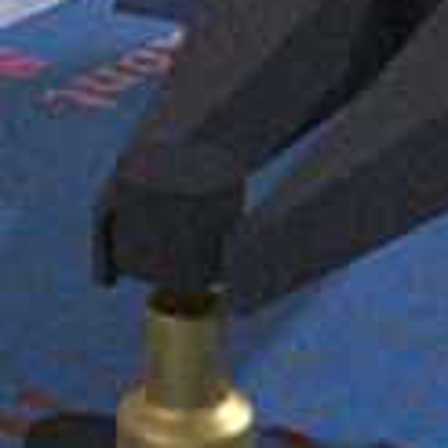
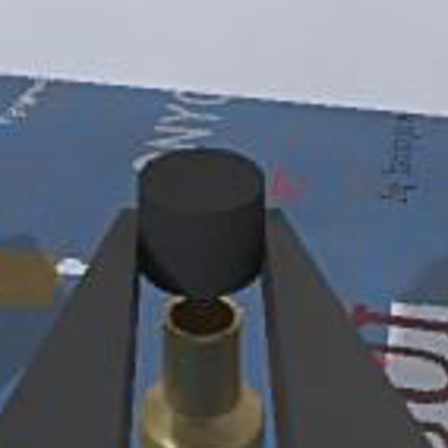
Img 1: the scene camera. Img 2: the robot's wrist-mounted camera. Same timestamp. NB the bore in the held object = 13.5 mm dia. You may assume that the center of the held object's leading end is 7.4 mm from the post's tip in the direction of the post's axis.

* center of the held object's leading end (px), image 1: [178, 260]
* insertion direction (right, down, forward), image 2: [0.00, 0.91, 0.41]
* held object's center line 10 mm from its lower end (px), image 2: [201, 203]
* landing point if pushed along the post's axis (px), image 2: [201, 304]
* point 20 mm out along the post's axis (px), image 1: [185, 170]
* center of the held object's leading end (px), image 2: [201, 262]

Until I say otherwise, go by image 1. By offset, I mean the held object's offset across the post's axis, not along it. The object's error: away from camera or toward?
Toward the camera.

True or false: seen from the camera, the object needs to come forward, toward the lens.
False
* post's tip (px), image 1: [185, 300]
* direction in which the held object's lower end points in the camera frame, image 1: [0.00, 0.95, 0.31]
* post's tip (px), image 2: [202, 315]
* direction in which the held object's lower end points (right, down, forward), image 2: [0.01, 0.90, 0.43]
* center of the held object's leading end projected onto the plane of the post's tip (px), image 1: [178, 308]
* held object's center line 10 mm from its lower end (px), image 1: [179, 194]

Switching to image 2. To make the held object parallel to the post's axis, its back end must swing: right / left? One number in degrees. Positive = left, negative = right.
0
